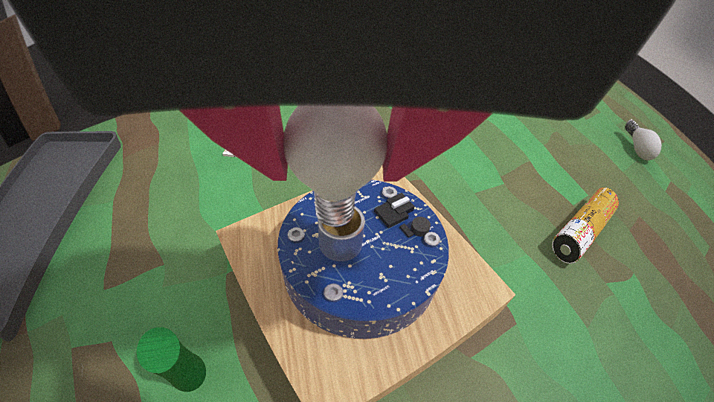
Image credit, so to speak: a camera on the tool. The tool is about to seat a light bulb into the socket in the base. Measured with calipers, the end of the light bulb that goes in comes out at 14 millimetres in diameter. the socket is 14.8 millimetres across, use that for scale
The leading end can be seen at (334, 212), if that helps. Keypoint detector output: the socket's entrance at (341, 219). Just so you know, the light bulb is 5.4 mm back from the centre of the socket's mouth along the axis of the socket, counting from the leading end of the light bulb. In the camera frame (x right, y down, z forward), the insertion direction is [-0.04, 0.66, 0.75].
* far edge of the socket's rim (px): (341, 204)
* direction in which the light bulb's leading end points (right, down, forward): [-0.04, 0.66, 0.75]
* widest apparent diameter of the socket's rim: 40 px
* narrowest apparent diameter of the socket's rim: 31 px
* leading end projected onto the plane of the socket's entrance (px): (334, 221)
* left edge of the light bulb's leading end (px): (315, 211)

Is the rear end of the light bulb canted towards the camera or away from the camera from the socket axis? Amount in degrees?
0°
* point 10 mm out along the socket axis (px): (341, 201)
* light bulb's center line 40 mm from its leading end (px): (335, 118)
